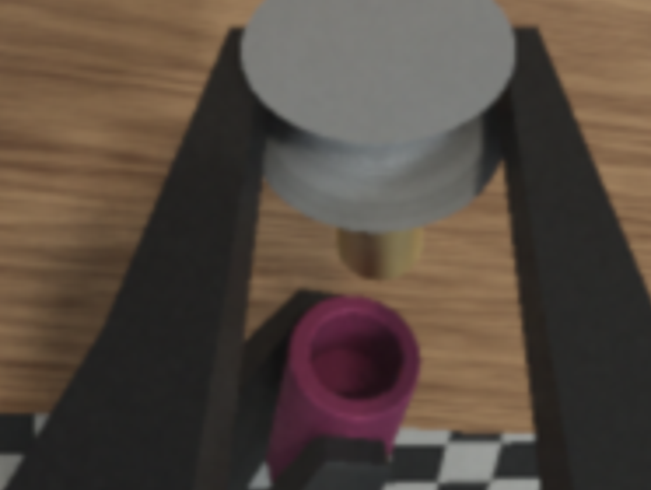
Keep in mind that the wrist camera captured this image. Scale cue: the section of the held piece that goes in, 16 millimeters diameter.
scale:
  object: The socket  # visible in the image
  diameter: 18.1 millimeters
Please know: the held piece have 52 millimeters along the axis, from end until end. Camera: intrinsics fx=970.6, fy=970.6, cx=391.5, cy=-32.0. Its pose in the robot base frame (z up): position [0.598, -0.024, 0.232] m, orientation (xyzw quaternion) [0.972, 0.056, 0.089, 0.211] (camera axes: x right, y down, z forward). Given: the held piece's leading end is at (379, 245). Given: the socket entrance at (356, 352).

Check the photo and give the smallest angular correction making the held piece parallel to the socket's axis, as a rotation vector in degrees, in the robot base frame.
[1, 2, -10]
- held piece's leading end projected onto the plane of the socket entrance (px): (362, 305)
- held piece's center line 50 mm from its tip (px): (378, 49)
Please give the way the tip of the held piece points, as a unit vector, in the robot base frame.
[0.17, -0.96, -0.22]
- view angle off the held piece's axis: 36 degrees
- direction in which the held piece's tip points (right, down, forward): [-0.01, 0.79, 0.61]
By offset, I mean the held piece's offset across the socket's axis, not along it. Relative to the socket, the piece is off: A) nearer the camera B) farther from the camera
B
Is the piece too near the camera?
No
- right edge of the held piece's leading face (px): (418, 253)
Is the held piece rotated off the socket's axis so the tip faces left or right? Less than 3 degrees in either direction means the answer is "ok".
right
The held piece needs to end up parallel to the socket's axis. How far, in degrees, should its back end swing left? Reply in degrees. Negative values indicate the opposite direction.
-10
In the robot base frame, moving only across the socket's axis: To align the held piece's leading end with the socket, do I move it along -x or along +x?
-x
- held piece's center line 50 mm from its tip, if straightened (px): (434, 54)
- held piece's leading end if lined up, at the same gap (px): (373, 293)
